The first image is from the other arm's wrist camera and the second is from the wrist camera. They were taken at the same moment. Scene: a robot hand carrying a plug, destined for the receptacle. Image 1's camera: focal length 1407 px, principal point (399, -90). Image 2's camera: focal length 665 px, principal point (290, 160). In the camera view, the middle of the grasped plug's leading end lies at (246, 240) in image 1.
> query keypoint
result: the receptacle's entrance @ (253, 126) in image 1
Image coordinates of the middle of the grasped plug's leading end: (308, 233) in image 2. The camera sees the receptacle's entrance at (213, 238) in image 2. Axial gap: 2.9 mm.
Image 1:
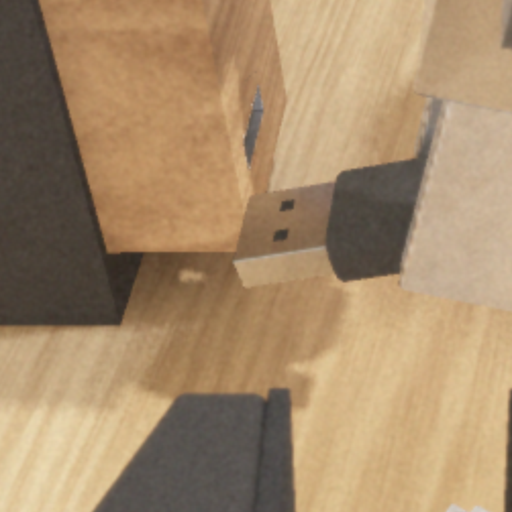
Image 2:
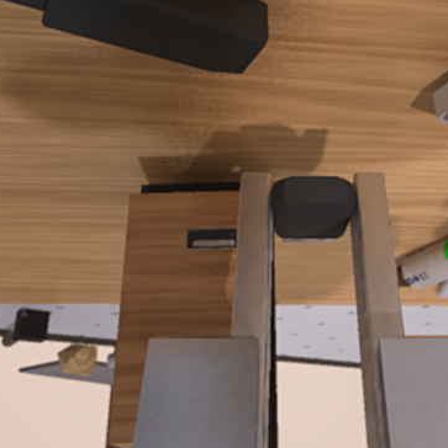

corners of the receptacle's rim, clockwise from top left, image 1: (258, 84), (263, 111), (248, 169), (243, 142)
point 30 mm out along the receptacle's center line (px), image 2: (197, 183)
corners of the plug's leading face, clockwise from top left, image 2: (282, 223), (334, 223), (335, 242), (282, 242)
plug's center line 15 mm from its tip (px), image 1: (362, 222)
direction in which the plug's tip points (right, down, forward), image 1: [-0.96, 0.20, 0.20]
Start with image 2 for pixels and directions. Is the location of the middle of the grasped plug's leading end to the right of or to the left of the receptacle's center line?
right
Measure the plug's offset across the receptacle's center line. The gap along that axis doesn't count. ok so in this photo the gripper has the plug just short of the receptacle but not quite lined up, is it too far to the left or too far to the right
too far to the right
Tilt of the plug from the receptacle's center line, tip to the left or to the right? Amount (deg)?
right, 2 deg
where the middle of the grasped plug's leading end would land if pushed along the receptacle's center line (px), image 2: (308, 237)
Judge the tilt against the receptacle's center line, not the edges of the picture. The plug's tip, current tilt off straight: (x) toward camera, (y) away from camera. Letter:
y
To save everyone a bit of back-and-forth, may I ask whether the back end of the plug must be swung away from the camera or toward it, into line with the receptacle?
Away
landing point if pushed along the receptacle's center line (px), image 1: (222, 241)
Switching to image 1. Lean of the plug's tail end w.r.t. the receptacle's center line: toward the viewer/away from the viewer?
toward
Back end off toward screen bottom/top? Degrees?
Toward screen top, 8°
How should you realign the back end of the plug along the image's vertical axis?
Tilt it down
